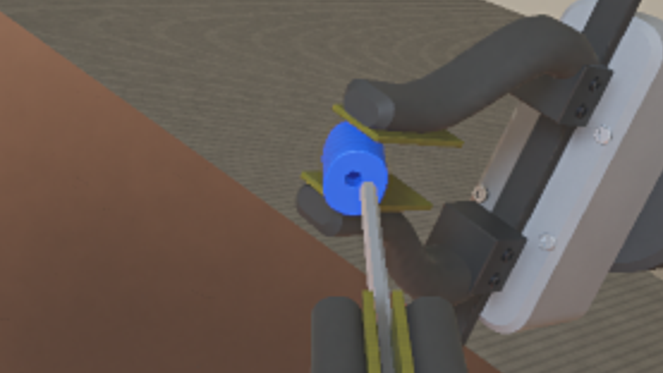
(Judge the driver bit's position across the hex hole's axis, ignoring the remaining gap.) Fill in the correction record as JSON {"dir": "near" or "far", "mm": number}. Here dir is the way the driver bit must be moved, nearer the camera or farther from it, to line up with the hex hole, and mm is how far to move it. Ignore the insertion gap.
{"dir": "far", "mm": 4.7}
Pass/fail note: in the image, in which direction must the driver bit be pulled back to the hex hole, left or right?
Left
